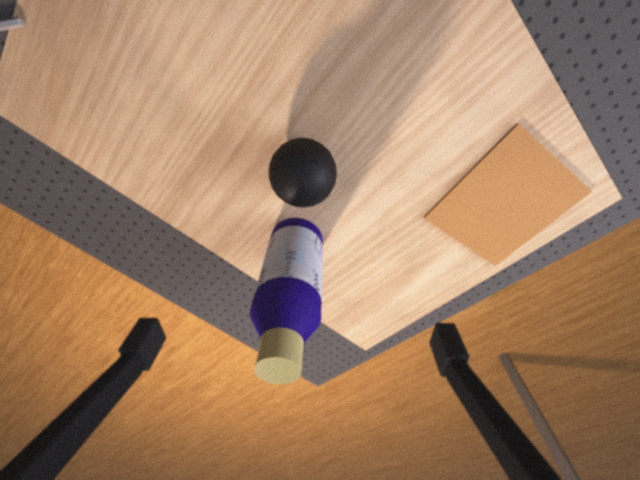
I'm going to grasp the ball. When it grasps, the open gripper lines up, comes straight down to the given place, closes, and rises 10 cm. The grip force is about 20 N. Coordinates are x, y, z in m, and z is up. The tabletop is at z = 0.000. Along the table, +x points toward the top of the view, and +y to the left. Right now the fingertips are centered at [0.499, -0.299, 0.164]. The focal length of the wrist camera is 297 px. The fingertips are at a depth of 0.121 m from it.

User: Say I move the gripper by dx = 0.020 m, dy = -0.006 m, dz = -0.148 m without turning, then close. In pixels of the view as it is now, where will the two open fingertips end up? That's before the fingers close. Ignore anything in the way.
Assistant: [248, 159] and [388, 161]

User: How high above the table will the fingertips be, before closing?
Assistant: 0.016 m

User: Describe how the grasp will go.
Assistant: It's held firmly, and lifts cleanly.

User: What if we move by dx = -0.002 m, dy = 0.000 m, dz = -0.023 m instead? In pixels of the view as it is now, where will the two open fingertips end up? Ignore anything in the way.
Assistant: [185, 292] and [416, 296]

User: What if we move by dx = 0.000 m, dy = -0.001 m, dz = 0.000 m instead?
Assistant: [165, 328] and [434, 332]

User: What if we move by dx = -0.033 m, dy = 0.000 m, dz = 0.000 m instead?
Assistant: [183, 374] and [416, 378]

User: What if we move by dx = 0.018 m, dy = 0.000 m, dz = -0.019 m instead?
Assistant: [170, 264] and [427, 269]
